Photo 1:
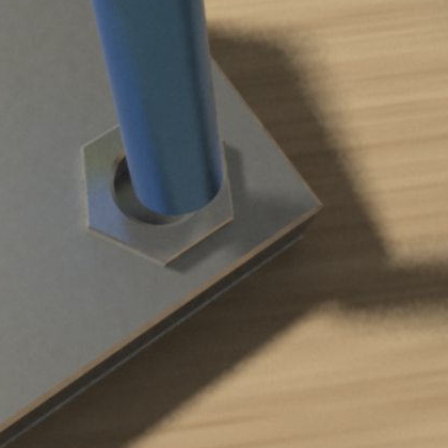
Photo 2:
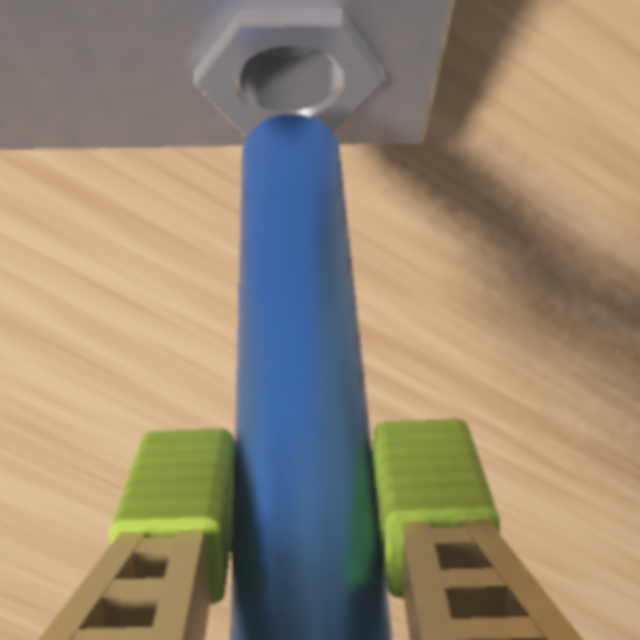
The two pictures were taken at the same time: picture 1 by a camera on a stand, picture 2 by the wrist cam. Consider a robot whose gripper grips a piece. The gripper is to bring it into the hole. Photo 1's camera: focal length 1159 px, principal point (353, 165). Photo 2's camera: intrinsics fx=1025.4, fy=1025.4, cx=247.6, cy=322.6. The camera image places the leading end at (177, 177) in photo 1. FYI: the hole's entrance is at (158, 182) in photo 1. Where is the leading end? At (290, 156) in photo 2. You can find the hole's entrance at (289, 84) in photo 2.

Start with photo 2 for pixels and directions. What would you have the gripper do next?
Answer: Swing the piece's tail end 21° away from the camera, pivoting on its leading end. Move the piece 3.4 mm towards the camera. Then push it straight in.
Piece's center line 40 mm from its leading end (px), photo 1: (150, 14)
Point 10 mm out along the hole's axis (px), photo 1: (164, 163)
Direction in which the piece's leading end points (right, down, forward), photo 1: [-0.03, 0.57, 0.82]
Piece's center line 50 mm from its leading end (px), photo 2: (300, 392)
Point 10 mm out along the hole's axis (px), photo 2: (290, 136)
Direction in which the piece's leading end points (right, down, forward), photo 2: [0.01, -0.67, 0.75]
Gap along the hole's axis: 11.3 mm
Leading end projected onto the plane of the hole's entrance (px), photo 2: (288, 98)
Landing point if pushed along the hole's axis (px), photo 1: (169, 197)
